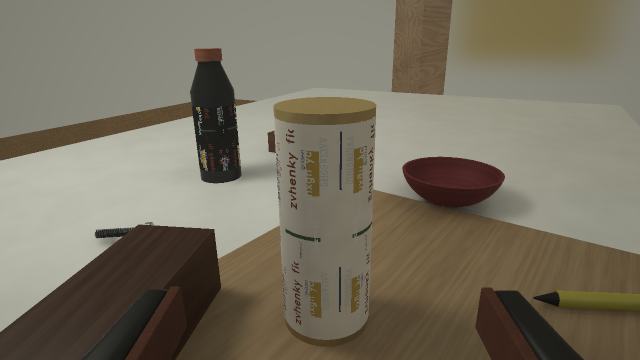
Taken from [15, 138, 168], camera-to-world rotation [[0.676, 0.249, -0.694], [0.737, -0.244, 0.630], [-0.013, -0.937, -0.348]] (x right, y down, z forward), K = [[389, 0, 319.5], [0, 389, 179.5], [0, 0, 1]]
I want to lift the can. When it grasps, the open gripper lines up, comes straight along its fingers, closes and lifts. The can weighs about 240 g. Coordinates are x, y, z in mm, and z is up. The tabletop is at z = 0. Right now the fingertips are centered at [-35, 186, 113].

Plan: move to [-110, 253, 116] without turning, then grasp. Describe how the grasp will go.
The fingers miss it, and close on air.
